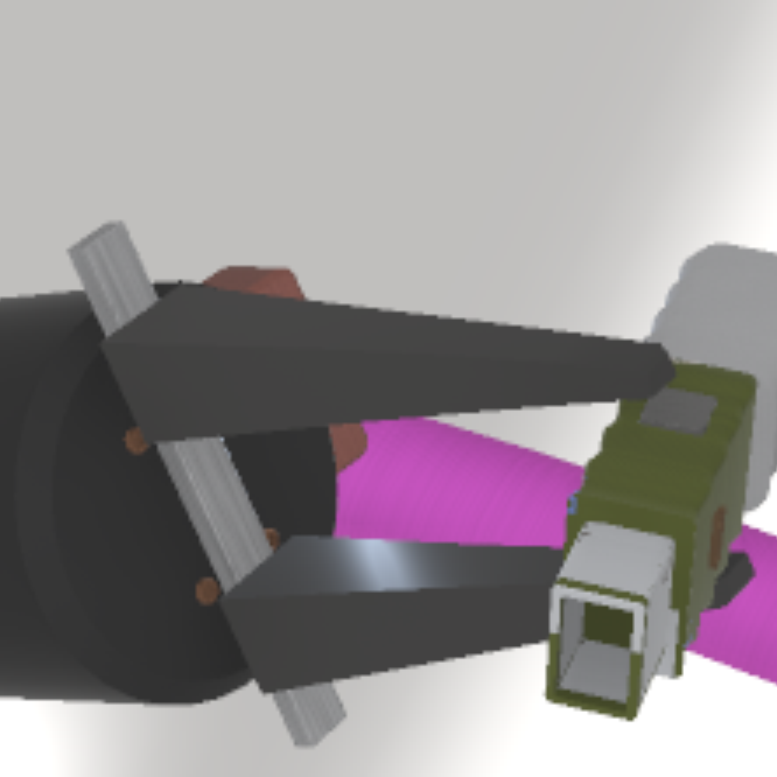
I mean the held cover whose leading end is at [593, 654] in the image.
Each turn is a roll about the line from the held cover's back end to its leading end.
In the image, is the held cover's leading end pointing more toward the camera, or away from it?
Toward
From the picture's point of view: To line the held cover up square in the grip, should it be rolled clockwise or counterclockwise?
Counterclockwise
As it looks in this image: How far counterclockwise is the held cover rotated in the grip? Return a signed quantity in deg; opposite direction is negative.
-26
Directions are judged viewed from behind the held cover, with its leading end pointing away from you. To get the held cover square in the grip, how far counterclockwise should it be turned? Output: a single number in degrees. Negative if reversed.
-26
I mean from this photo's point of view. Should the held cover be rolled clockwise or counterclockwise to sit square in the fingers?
Counterclockwise
